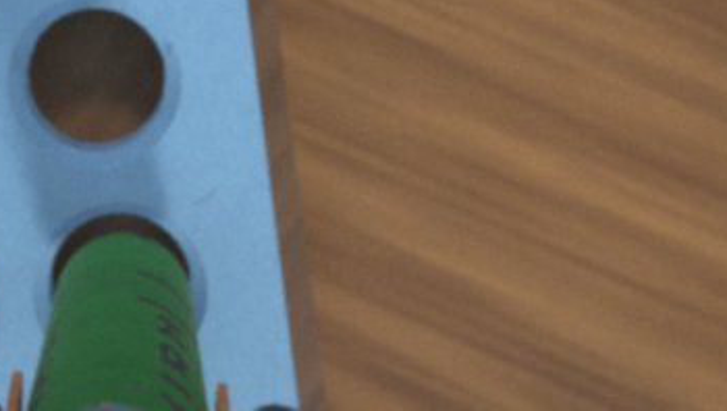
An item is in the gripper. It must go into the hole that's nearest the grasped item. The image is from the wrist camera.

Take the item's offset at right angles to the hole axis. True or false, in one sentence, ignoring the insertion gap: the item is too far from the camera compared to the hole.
False, it is not too far from the camera.
